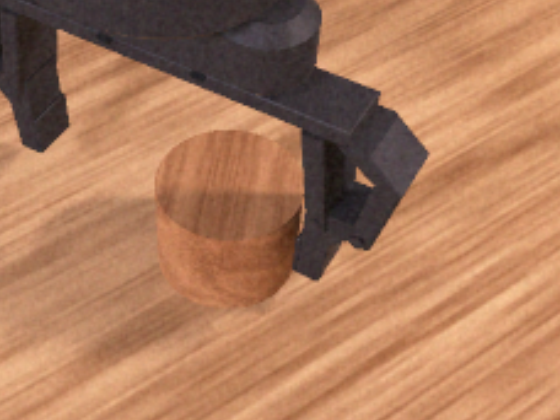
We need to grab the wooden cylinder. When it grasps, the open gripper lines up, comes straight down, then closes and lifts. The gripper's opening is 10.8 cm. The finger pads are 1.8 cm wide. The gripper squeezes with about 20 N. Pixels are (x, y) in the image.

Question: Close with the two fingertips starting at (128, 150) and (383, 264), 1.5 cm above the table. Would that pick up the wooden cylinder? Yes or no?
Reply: Yes
